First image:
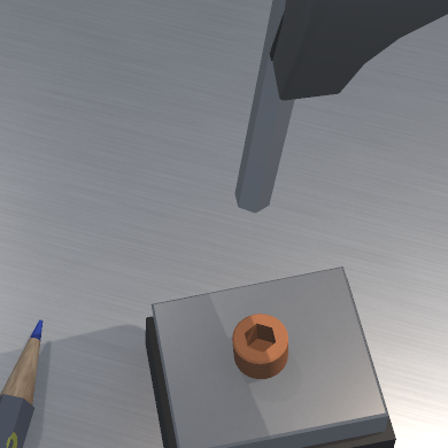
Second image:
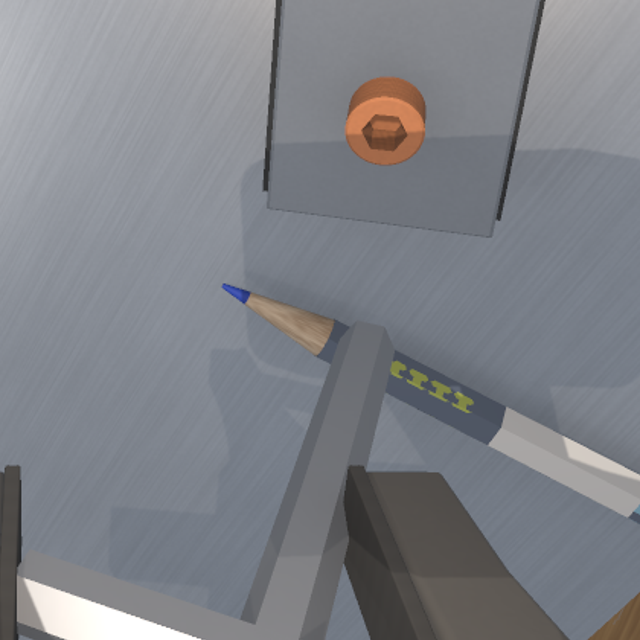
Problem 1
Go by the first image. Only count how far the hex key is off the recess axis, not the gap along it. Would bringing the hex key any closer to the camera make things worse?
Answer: Yes

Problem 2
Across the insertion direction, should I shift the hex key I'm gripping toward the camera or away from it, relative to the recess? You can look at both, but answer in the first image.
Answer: I should shift it away from the camera.

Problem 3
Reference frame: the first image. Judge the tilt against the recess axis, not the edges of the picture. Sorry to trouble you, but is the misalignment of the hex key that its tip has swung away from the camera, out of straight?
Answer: No

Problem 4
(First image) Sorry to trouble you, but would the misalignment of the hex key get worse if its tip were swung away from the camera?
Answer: No

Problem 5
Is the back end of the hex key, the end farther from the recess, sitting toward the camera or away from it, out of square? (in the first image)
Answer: Away from it

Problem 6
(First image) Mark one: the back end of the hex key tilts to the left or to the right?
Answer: right

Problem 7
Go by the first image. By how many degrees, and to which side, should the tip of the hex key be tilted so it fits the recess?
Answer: 10.0° to the right

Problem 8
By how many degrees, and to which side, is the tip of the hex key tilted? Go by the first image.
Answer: 10.0° to the left
